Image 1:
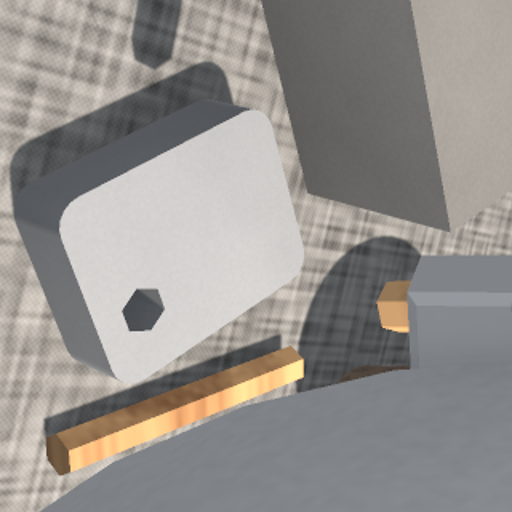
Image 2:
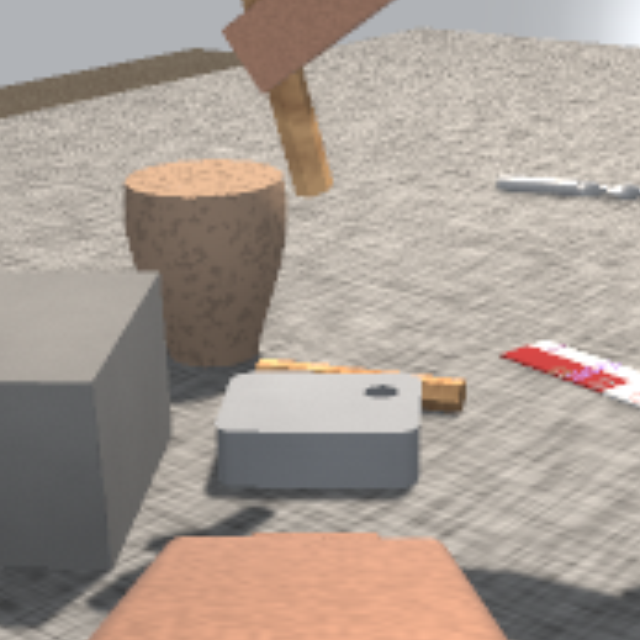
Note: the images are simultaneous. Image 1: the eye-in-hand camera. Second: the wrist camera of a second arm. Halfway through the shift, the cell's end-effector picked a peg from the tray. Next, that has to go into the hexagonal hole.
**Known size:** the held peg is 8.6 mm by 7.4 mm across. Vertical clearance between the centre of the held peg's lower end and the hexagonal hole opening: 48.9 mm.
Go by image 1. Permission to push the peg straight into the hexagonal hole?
Not yet. Swing the peg's back end 15.6° toward the bottom of the picture and 2.3° toward the viewer, pivoting on its tip. Turn it 12.3° anticlockwise, as seen from its back end. Shift the peg 14.7 mm toward the bottom of the picture and 5.2 mm toward the viewer. Then slide it straight in.
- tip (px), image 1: [392, 306]
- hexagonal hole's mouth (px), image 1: [143, 310]
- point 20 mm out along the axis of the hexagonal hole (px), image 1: [216, 339]
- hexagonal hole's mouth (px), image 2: [381, 391]
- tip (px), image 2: [314, 189]
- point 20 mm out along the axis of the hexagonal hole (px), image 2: [381, 309]
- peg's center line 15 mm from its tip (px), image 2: [296, 122]
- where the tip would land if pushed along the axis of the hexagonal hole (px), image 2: [319, 401]
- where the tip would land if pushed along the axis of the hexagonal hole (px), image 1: [197, 241]

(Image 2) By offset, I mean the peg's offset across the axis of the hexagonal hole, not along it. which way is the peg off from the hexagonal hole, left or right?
left

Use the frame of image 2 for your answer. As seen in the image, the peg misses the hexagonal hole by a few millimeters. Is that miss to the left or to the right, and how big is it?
To the left, 14.6 mm
